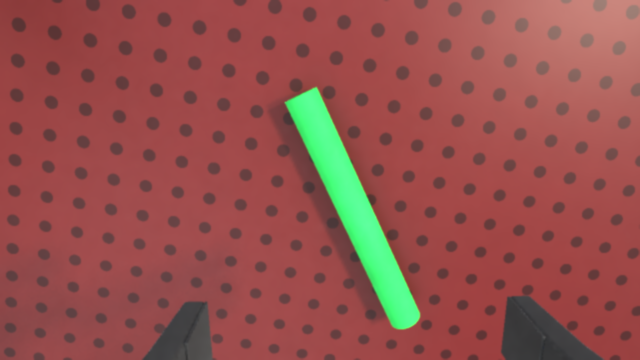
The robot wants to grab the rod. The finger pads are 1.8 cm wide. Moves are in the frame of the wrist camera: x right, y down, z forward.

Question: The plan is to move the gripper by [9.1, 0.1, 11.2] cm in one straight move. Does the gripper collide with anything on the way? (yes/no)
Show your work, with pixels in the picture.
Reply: Path of the gripper's tip: [357, 327] to [501, 256]
Height above the table: 12.3 cm to 1.5 cm
Nothing is in the way.
Answer: no
